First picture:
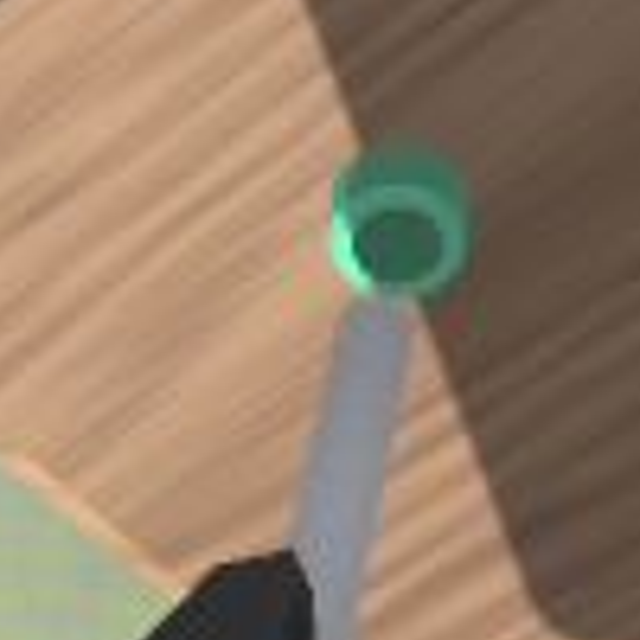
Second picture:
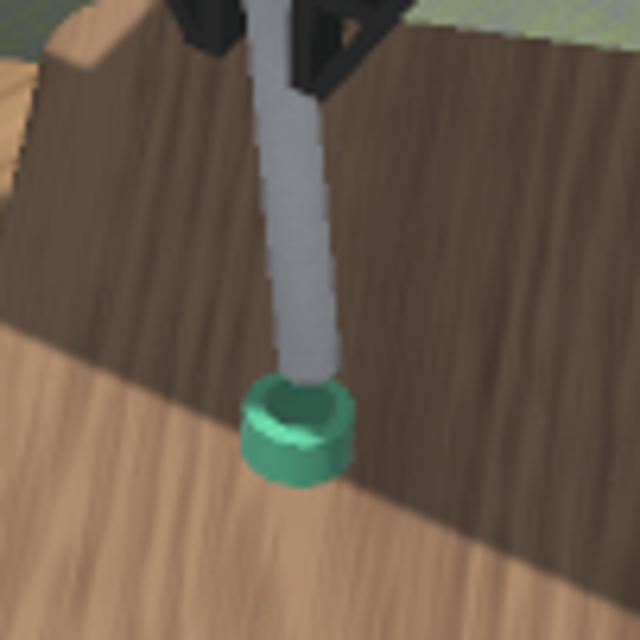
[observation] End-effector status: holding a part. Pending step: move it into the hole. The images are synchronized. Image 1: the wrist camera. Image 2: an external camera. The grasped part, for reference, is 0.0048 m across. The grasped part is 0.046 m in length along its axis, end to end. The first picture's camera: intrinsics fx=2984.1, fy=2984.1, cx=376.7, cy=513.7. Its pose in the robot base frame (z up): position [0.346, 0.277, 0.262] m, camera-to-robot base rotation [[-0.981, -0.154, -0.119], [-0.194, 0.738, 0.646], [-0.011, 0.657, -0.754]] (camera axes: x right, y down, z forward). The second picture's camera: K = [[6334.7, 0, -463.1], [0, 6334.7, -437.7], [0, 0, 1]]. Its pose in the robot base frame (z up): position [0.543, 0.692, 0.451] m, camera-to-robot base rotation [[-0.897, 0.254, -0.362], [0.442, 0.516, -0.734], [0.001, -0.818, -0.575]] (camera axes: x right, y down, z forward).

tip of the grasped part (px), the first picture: (376, 328)
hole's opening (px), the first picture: (397, 245)
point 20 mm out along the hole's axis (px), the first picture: (395, 449)
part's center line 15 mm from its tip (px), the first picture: (345, 468)
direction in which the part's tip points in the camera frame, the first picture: [0.12, -0.59, 0.80]
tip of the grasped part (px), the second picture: (309, 363)
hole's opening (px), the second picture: (300, 403)
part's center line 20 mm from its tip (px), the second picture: (292, 169)
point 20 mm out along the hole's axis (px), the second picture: (318, 211)
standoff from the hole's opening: 6 mm
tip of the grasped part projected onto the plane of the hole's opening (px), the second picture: (303, 422)
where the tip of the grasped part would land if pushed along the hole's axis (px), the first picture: (377, 268)
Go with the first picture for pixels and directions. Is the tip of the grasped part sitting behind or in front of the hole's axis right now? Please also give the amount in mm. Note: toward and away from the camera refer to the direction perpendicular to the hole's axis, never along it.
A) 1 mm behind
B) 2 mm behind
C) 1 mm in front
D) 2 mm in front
B
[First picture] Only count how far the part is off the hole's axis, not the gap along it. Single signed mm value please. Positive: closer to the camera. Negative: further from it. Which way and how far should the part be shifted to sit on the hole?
2
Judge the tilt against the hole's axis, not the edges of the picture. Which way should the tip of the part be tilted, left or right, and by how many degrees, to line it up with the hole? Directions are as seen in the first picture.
Left, 6 degrees
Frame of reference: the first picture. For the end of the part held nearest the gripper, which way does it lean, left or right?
left
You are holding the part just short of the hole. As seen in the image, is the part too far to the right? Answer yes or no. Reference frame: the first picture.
No
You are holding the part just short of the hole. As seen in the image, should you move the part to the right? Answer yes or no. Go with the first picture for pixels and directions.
Yes
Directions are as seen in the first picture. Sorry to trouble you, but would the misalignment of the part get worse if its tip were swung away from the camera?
Yes
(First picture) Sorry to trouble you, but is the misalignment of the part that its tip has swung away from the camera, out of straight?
Yes
